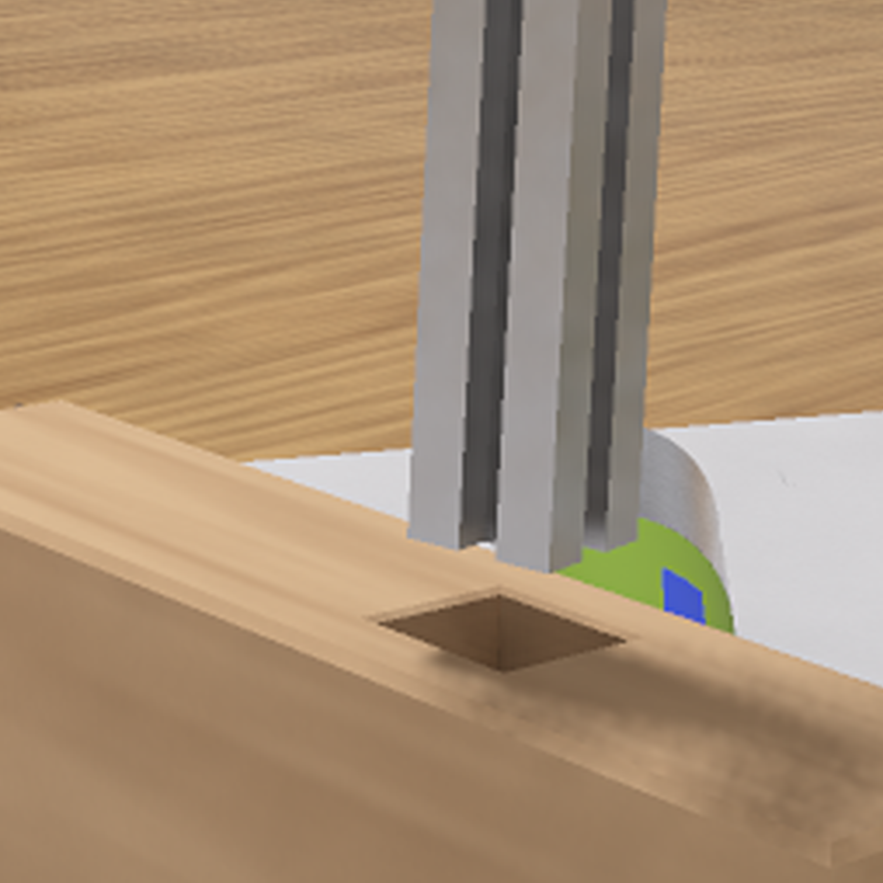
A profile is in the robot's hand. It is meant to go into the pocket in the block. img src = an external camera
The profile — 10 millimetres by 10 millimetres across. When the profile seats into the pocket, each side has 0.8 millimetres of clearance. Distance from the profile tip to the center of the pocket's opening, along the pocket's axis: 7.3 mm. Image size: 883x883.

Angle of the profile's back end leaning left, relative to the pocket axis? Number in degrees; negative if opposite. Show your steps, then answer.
Tip at [522, 539]
20 mm back along its center line: [539, 213]
If it were straight, that would be at [539, 213]
The difference has a component of 0.0 px left
At about 16.88 px/mm, that's 0.0 / 16.88 = 0.0 mm
Its back end leans asin(0.0 / 20) = 0° that way
Final answer: 0
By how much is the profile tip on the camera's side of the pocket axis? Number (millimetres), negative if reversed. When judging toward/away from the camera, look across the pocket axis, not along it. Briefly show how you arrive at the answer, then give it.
Tip at [522, 539], pocket at [502, 627]
Gap along the axis ≈ 7.3 mm
Pushed straight in, it lands at [516, 656]
Its miss has a component of 27.9 px closer to the camera
Scale that way ≈ 5.09 px/mm
Offset = 27.9 / 5.09 = 5.5 mm
Final answer: 5.5
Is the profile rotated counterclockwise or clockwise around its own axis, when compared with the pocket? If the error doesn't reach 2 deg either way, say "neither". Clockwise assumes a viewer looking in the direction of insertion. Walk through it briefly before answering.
Across its tip, its midline runs from [453, 521] to [593, 556]
Matched to the pocket, that would run from [464, 519] to [583, 559]
So it's rolled about 11° counterclockwise
Final answer: Counterclockwise
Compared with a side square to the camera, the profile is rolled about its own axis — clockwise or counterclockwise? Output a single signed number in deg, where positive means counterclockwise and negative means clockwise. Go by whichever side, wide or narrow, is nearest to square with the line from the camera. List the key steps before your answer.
Across its tip, its midline runs from [453, 521] to [593, 556]
Square to the camera, that would run from [439, 532] to [606, 545]
So it's rolled about 32° clockwise
Final answer: -32
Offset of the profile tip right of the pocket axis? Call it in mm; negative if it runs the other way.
1.0
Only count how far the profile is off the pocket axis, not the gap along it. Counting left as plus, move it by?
1.0 mm
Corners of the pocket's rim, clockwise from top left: [370, 618], [501, 588], [635, 636], [503, 670]
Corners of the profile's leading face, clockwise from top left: [407, 537], [498, 506], [637, 540], [548, 574]
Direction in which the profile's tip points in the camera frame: [-0.04, 0.99, 0.11]
